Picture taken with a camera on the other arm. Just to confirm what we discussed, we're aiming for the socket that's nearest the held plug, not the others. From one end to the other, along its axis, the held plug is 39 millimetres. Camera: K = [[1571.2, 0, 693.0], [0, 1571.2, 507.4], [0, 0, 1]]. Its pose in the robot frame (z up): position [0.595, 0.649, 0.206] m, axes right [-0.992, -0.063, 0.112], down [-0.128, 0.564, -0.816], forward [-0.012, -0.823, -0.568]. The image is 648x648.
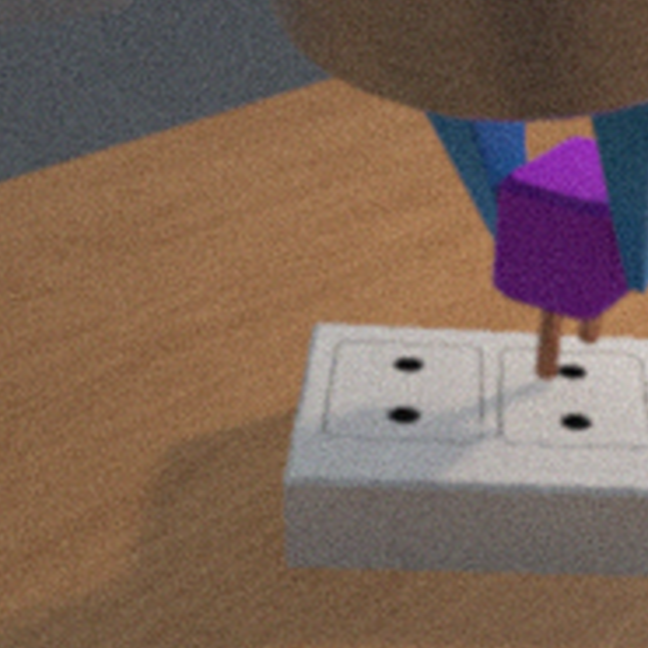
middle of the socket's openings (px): (573, 396)
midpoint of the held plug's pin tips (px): (567, 358)
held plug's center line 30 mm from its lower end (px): (583, 214)
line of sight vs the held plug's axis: 63°
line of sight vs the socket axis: 59°
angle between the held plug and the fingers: 23°
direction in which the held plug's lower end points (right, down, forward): [-0.14, 0.84, 0.52]
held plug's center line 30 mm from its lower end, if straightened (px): (578, 216)
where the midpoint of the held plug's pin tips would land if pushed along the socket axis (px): (564, 390)
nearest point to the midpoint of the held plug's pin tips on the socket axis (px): (576, 364)

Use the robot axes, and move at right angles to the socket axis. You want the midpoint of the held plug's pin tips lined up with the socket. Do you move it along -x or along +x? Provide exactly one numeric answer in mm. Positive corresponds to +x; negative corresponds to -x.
-2

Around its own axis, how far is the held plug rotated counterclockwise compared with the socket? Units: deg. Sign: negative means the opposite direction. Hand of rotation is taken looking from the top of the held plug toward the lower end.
-28

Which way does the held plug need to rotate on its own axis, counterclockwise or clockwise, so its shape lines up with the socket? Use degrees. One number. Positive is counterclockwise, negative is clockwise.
28

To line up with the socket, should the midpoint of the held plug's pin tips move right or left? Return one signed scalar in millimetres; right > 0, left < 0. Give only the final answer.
2

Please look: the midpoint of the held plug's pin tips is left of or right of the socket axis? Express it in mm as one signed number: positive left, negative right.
2

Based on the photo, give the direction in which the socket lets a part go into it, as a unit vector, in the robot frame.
[0.00, 0.00, -1.00]

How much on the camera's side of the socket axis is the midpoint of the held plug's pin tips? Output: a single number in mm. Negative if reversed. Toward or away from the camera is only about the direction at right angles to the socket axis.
-2

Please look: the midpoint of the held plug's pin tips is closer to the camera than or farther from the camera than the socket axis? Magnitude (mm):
farther, 2 mm

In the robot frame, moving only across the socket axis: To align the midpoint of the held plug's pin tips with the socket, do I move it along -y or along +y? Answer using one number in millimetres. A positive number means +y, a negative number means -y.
2

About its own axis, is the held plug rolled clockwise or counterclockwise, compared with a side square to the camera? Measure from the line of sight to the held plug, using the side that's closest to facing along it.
clockwise

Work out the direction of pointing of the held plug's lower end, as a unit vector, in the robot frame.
[0.03, 0.05, -1.00]
